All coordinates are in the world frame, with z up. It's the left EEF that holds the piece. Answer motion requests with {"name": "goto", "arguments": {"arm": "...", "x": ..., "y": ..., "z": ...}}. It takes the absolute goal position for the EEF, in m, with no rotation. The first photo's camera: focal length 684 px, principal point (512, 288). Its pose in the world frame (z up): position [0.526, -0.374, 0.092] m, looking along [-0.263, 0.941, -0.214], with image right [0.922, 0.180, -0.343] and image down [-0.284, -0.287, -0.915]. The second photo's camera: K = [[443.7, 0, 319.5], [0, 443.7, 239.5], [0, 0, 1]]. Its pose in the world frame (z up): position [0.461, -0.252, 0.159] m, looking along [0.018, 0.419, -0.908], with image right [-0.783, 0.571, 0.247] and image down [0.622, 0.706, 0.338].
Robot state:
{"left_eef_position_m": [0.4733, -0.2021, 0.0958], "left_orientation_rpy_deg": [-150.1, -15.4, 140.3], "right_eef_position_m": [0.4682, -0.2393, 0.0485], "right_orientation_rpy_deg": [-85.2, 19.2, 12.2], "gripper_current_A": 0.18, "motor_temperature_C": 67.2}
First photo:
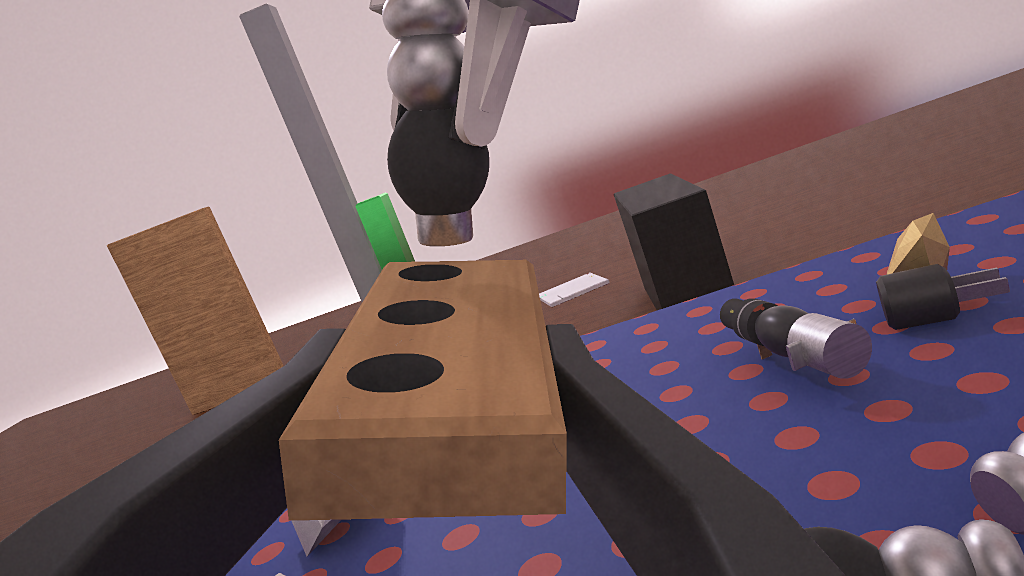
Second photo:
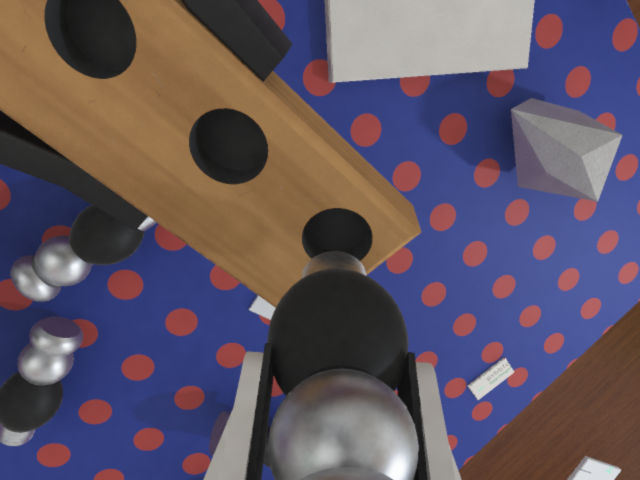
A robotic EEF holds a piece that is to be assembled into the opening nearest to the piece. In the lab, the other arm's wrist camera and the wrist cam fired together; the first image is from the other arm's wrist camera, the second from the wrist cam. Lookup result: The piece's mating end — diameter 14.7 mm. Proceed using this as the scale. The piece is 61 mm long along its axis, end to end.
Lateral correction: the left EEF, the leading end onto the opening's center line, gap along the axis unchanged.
{"name": "goto", "arguments": {"arm": "left", "x": 0.4700, "y": -0.2060, "z": 0.0970}}
